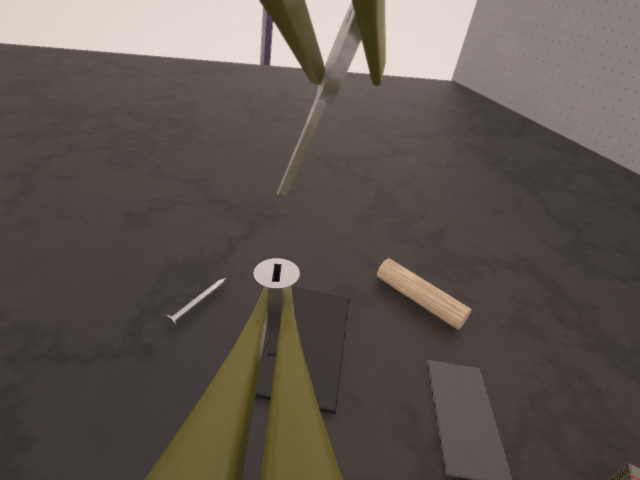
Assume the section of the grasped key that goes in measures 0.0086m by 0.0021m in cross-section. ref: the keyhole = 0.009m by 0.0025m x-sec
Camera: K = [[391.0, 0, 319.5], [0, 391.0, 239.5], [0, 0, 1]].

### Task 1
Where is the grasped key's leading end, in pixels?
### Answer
(280, 195)

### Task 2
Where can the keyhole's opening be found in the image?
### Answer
(276, 272)

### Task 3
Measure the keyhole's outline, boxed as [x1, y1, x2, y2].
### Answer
[271, 263, 281, 282]

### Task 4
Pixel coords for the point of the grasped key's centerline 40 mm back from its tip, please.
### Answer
(338, 60)

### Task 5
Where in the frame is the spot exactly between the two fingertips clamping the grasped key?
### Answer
(348, 77)

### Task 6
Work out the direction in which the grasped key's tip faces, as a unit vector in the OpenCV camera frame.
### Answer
[-0.39, 0.71, 0.58]

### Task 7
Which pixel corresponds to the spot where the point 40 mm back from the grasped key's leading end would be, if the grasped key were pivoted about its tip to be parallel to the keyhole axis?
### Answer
(283, 43)

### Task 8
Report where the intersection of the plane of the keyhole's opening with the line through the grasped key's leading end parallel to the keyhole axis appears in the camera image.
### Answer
(278, 263)

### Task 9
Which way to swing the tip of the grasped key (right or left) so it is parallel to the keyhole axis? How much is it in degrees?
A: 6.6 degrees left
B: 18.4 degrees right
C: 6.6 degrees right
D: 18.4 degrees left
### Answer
B

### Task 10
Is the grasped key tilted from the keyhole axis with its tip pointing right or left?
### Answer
Left

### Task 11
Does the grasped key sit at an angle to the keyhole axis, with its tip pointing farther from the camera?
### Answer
Yes

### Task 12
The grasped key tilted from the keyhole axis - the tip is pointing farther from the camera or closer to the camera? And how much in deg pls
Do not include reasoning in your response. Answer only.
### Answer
Farther, 5.1 degrees

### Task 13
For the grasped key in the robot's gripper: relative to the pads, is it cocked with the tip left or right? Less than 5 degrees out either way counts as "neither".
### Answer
Left

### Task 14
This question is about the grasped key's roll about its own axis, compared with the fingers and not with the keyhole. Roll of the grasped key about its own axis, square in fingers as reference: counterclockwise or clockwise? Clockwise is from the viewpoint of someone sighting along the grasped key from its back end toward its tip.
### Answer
Counterclockwise

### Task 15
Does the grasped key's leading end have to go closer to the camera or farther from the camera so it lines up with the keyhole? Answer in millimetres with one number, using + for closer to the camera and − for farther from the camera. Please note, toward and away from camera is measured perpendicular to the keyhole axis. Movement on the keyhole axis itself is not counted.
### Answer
4.7

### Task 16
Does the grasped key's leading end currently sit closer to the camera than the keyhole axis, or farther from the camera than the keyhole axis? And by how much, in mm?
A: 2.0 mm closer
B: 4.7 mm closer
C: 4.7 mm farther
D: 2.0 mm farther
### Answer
C

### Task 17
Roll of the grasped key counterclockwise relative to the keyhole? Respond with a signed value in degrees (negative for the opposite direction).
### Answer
-1.2

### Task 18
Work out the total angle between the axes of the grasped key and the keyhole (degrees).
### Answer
19.1 degrees
